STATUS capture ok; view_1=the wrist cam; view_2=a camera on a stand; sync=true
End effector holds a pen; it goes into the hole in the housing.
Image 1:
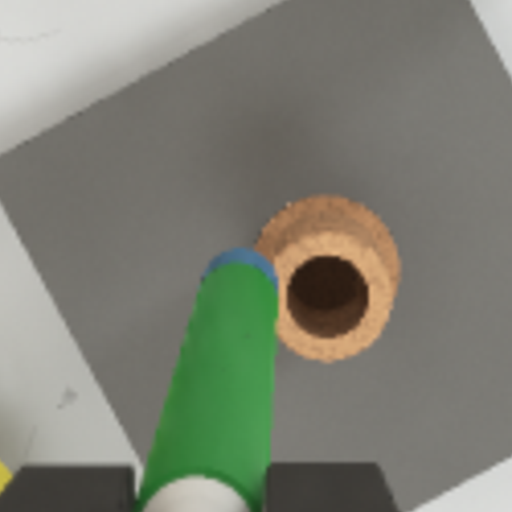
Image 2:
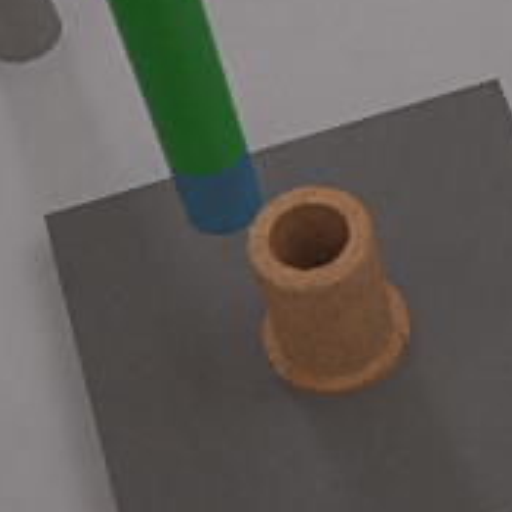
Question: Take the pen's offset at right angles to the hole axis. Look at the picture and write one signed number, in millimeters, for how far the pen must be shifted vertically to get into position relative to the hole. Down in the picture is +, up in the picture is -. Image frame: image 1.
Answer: +4 mm
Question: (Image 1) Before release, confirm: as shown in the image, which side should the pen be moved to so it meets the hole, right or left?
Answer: Right
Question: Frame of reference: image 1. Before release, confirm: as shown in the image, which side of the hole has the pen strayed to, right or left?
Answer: Left
